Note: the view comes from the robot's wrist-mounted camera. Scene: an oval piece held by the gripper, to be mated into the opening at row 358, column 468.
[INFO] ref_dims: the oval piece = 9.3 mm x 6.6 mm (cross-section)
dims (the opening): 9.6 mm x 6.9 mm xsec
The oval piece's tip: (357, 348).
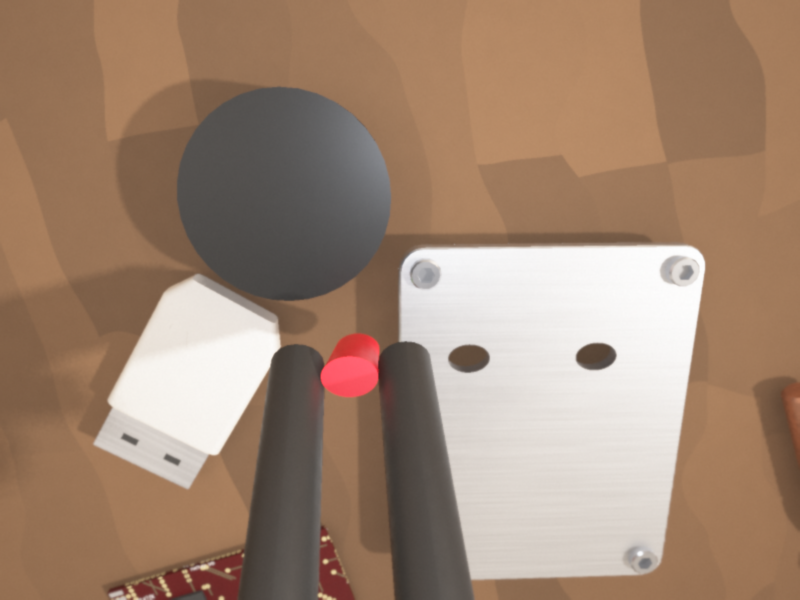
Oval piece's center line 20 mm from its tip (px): (353, 363)
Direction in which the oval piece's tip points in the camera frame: [-0.01, -0.06, 1.00]
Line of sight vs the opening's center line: 23.9°
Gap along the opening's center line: 4 mm
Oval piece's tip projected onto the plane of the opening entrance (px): (357, 342)
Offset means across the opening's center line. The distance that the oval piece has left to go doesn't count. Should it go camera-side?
No.
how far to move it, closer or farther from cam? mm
farther, 10 mm
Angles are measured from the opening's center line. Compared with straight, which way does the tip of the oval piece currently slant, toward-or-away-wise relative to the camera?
Away from the camera
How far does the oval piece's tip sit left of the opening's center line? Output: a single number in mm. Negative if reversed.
+24
